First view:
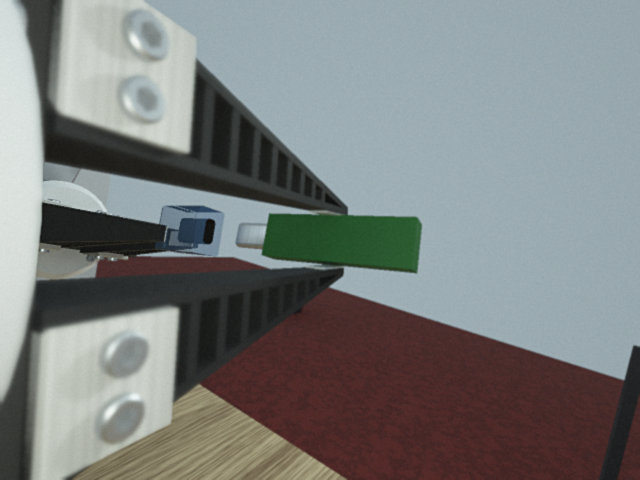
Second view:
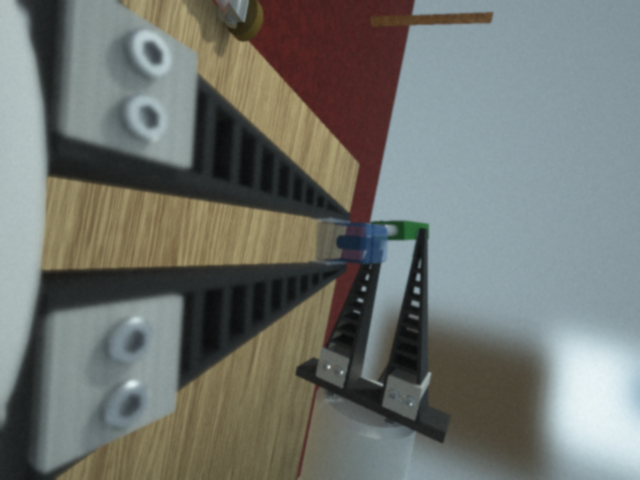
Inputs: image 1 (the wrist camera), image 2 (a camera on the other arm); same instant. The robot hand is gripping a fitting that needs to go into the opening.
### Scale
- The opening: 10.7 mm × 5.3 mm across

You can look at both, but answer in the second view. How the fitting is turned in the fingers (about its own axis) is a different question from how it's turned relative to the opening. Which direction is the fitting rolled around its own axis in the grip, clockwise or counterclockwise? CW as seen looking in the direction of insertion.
Clockwise

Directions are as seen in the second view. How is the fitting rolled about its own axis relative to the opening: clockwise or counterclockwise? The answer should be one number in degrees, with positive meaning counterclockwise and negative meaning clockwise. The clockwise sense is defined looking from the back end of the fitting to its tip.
-3

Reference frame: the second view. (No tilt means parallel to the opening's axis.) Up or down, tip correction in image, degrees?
Up 3°

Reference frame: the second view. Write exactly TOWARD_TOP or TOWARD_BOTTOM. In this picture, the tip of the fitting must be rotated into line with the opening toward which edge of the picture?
TOWARD_TOP

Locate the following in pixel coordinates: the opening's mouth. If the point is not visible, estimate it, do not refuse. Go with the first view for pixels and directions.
[209, 231]

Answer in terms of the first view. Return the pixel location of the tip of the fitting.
[240, 234]

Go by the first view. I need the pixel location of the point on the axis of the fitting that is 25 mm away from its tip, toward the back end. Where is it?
[292, 238]

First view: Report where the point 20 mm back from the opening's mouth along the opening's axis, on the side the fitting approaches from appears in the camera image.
[246, 233]

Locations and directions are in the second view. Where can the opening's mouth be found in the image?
[364, 243]

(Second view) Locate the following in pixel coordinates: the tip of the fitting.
[375, 230]

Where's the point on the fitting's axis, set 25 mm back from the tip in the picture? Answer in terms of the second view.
[393, 230]

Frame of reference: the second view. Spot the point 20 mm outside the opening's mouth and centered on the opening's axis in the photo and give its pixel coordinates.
[381, 244]

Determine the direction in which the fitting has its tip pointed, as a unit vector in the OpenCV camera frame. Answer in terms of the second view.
[-0.49, 0.01, -0.87]

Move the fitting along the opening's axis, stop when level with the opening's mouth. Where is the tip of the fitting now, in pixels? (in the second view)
[366, 228]

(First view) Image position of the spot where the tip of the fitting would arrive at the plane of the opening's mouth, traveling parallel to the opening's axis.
[220, 234]
